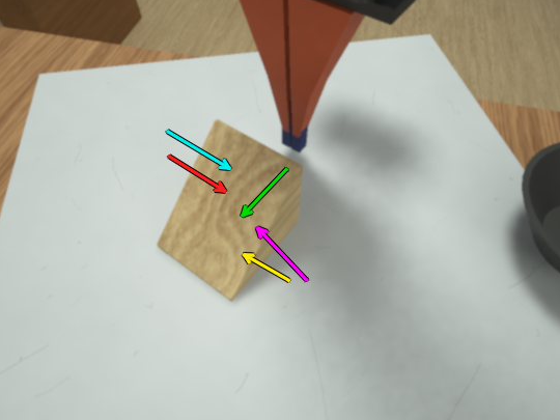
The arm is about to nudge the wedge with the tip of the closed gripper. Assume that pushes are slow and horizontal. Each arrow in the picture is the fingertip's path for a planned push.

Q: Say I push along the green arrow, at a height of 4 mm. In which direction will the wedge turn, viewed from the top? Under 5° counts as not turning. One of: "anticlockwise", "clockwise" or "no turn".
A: no turn
